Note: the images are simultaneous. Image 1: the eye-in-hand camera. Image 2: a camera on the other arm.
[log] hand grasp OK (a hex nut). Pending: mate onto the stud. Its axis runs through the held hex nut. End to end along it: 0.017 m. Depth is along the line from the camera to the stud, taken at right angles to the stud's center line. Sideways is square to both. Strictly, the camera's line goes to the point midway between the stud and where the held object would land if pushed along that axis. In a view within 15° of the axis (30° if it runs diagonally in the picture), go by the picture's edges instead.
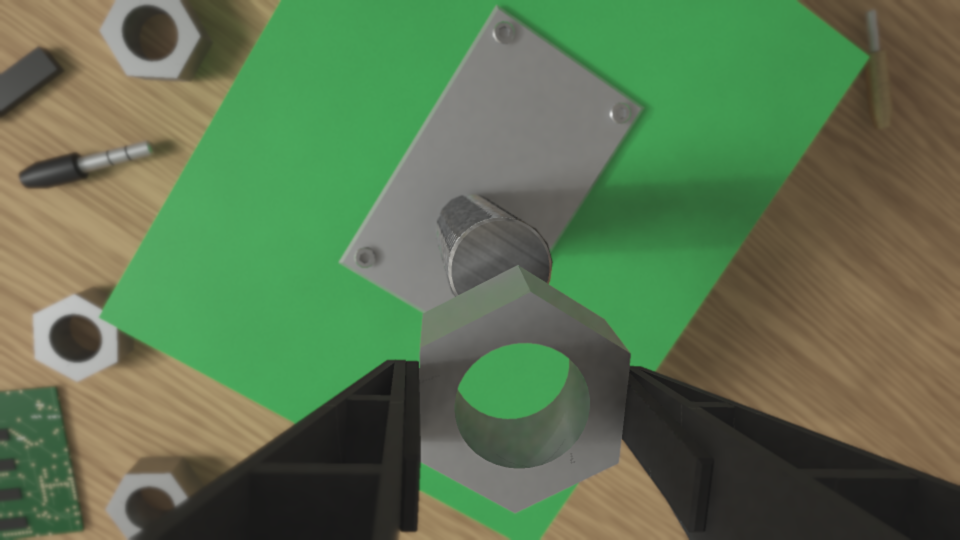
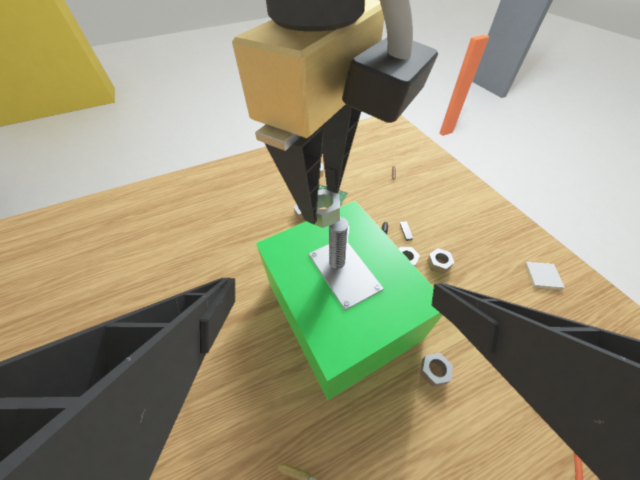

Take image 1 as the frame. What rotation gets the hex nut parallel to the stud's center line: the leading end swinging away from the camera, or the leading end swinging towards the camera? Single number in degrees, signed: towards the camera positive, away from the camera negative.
-2
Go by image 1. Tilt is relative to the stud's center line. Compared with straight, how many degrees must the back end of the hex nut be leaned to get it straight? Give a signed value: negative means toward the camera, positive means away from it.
-2°
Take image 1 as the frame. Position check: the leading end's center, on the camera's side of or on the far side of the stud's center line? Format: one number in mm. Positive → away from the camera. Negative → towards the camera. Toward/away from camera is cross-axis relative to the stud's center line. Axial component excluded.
14.8
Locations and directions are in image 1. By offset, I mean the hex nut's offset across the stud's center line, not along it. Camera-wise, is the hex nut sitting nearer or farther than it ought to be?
farther
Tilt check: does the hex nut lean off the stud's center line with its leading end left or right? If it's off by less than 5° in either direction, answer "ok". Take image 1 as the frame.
ok
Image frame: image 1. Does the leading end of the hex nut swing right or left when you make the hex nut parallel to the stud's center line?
Left
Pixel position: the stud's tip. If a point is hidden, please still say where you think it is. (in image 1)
(500, 270)
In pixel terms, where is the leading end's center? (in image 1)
(511, 365)
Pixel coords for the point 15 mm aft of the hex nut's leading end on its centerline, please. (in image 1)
(521, 401)
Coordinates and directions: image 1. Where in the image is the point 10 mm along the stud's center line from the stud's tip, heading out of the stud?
(508, 280)
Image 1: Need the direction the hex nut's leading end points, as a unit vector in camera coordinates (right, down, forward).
[-0.05, -0.24, 0.97]
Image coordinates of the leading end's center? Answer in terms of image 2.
(323, 214)
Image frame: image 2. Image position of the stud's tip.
(338, 223)
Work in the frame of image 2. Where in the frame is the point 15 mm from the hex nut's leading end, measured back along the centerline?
(322, 203)
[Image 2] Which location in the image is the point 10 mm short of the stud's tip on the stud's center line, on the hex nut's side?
(339, 216)
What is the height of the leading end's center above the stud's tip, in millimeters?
5.9 mm
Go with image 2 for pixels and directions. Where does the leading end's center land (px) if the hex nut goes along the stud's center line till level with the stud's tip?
(323, 218)
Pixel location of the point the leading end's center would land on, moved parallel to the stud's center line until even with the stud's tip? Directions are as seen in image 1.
(506, 355)
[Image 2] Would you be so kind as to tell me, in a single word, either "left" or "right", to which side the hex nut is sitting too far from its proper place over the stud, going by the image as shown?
left
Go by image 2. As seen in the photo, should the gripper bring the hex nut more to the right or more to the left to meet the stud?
It should bring it more to the right.
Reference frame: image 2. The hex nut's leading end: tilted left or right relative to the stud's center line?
Right
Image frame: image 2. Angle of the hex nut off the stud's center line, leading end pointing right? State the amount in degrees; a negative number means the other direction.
3
